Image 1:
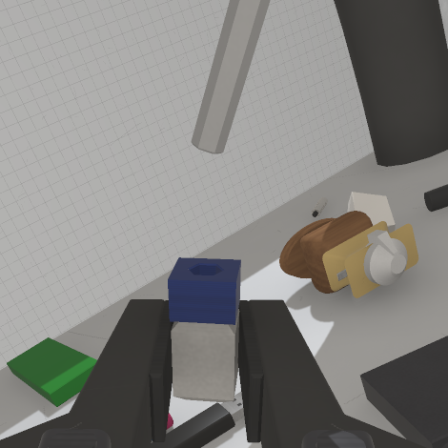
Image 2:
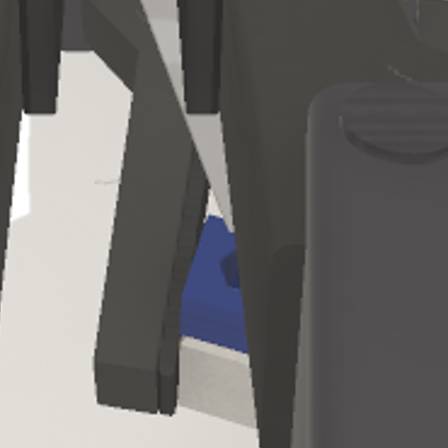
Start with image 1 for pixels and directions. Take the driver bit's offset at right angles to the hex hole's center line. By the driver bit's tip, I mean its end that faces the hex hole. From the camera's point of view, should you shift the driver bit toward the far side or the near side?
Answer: The near side

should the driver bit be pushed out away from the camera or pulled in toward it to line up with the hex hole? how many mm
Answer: pulled in toward the camera, 5.7 mm

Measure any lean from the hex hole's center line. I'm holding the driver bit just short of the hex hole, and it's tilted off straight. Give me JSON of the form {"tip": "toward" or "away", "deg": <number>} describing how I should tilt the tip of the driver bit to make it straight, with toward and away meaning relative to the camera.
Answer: {"tip": "toward", "deg": 3}

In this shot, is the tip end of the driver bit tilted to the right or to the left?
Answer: It's tilted to the left.

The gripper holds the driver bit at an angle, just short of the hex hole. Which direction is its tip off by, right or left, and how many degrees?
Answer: Left, 17 degrees

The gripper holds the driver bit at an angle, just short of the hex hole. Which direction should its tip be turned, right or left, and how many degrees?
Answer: Right, 17 degrees
